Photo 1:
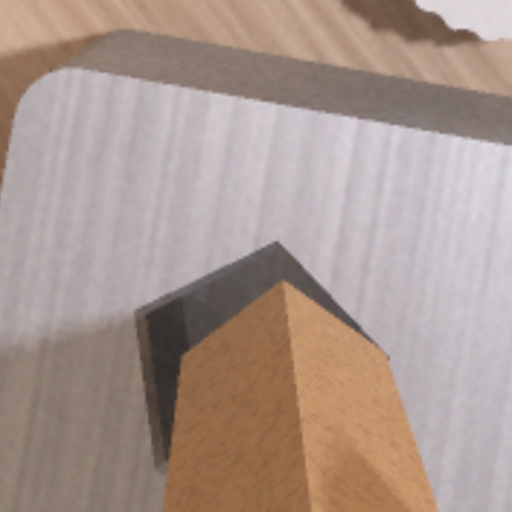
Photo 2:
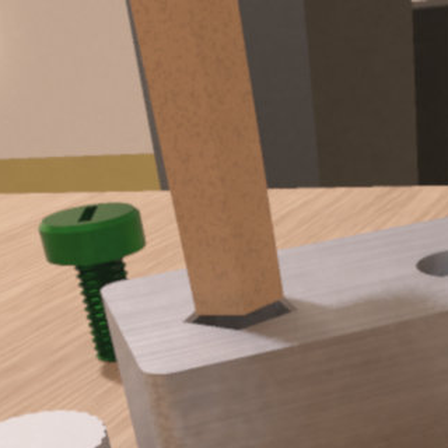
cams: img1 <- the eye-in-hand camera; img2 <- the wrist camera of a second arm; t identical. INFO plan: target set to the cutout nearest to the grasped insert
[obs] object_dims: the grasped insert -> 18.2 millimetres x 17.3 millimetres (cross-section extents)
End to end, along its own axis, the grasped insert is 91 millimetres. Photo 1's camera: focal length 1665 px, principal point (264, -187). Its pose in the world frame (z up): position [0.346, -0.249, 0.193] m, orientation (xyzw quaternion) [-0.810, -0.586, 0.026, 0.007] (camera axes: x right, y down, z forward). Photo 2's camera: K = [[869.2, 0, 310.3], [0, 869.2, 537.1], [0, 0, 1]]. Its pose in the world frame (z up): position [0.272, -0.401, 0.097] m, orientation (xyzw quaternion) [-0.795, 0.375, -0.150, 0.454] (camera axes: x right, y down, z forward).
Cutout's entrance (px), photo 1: (254, 376)
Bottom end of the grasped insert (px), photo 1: (284, 388)
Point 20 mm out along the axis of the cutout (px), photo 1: (243, 452)
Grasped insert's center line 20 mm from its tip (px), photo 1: (291, 462)
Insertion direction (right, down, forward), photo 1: [0.03, 0.04, 1.00]
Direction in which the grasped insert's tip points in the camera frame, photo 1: [-0.02, 0.06, 1.00]
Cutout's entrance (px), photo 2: (241, 309)
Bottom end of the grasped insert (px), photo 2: (238, 302)
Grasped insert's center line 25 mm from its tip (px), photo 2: (214, 173)
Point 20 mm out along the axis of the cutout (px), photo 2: (225, 207)
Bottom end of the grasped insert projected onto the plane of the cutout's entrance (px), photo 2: (239, 305)
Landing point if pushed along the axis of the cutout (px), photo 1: (284, 385)

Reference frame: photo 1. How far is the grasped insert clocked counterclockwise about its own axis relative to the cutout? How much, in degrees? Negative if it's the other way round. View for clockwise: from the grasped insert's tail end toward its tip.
+11

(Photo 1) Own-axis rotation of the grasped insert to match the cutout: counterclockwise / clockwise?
Clockwise

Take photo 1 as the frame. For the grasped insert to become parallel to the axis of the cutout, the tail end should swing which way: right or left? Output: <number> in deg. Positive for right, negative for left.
-3

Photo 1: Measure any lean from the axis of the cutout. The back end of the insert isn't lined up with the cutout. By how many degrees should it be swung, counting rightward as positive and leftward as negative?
-3°

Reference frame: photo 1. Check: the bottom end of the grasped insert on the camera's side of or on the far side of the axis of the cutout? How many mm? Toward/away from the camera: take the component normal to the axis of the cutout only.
0.5 mm to the far side

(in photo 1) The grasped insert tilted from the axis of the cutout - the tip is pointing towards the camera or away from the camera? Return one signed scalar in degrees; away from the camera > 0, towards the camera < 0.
+1
